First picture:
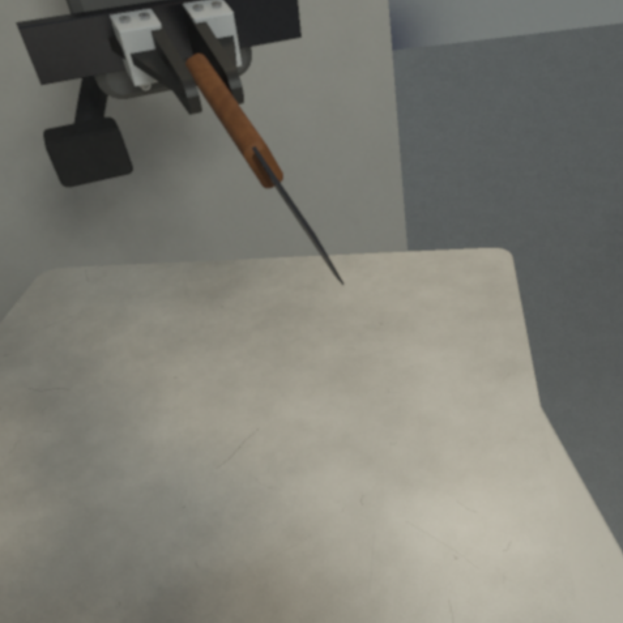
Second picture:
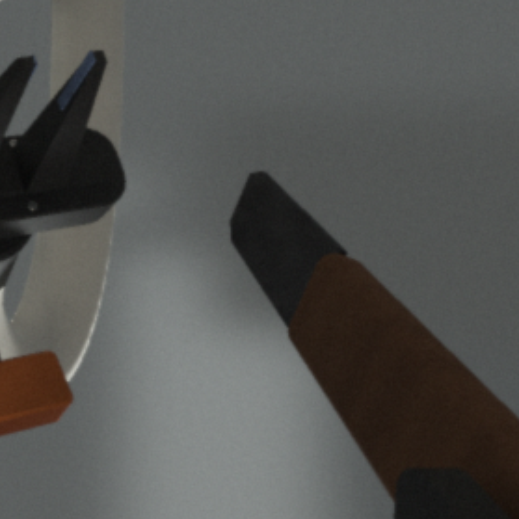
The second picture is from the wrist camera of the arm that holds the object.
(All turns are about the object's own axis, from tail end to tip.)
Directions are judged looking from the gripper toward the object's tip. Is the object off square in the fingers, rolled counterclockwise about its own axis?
no
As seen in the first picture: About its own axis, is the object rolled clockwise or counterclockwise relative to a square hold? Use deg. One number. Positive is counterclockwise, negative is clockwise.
+20
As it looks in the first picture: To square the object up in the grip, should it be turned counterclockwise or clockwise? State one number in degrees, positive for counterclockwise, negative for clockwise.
-20
